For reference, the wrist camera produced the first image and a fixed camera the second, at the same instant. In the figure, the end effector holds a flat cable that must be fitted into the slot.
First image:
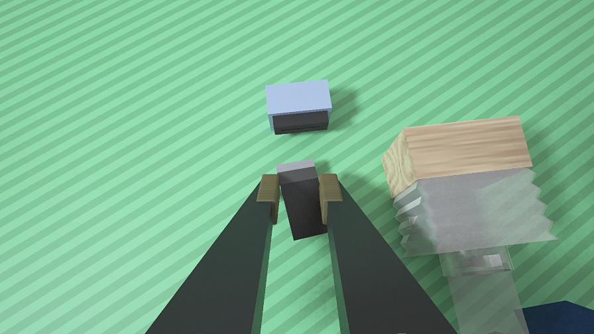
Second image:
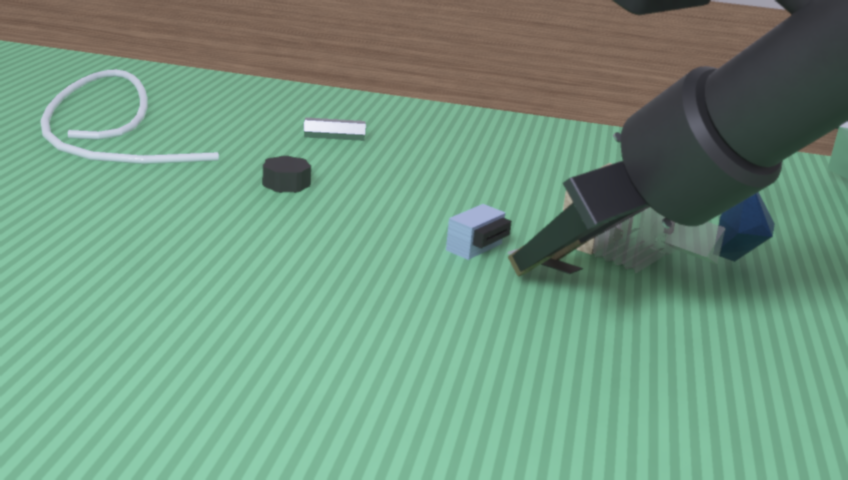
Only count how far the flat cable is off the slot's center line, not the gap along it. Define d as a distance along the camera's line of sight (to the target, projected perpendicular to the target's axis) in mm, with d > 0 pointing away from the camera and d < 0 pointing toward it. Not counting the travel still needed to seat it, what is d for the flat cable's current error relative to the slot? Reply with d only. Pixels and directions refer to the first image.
1.8

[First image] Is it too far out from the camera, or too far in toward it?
Too far out from the camera, 1.8 mm.

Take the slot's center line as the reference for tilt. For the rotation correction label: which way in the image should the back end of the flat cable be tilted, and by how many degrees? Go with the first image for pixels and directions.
Left, 8.0°

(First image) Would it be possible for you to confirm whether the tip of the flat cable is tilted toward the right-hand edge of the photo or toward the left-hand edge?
It is tilted toward the left-hand edge.

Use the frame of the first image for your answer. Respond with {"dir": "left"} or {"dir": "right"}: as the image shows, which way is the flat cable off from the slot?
{"dir": "left"}

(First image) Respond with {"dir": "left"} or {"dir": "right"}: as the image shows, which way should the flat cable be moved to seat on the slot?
{"dir": "right"}

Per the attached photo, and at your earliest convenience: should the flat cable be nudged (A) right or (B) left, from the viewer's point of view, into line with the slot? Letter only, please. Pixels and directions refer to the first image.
A
